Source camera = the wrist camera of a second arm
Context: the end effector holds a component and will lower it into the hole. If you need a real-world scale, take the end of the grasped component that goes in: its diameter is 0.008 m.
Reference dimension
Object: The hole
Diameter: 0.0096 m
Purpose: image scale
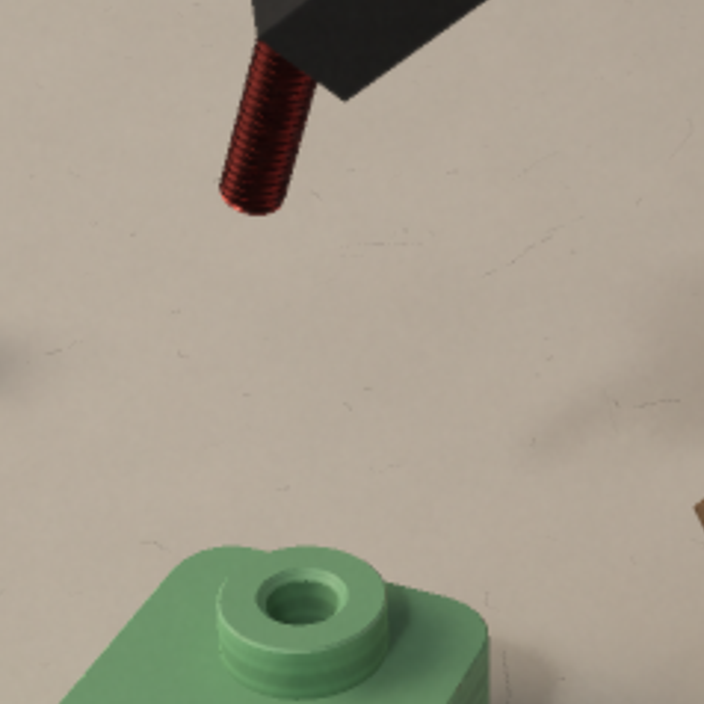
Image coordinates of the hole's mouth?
(302, 595)

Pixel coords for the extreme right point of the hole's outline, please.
(339, 593)

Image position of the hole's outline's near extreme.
(303, 619)

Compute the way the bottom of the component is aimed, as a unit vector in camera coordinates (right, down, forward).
[-0.24, 0.76, 0.61]

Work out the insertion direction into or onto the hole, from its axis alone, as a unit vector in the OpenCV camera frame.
[0.02, 0.91, 0.41]

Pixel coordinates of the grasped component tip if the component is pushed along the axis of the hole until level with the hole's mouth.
(274, 617)

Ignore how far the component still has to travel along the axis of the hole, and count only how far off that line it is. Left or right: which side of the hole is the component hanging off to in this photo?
left

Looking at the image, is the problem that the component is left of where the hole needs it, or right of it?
It's left of it.

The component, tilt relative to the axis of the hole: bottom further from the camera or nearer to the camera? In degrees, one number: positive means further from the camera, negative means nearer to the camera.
16

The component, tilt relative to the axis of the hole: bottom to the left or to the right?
Left

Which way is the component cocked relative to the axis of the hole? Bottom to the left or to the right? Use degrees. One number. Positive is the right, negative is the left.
-13

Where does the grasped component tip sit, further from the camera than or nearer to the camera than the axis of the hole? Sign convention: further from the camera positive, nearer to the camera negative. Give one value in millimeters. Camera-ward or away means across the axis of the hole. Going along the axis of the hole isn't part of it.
-4.1

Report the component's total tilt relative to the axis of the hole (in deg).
20
